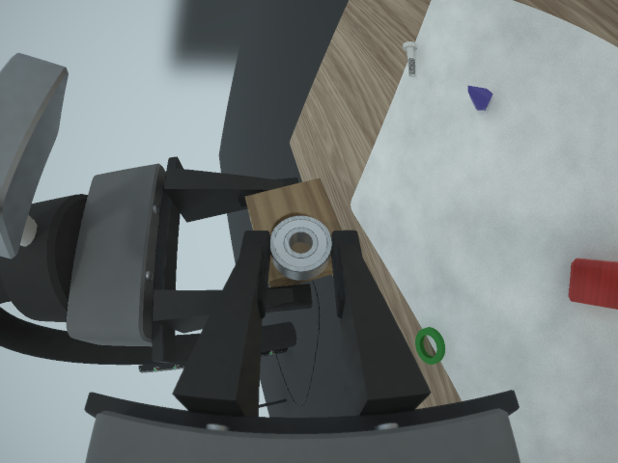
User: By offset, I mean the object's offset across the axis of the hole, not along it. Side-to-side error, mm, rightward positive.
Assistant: 2.0 mm

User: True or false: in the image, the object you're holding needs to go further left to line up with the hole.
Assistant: True

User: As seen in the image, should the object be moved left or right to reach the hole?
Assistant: Left

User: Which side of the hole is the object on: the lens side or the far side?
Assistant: the lens side

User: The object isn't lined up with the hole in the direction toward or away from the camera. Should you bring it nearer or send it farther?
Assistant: Farther
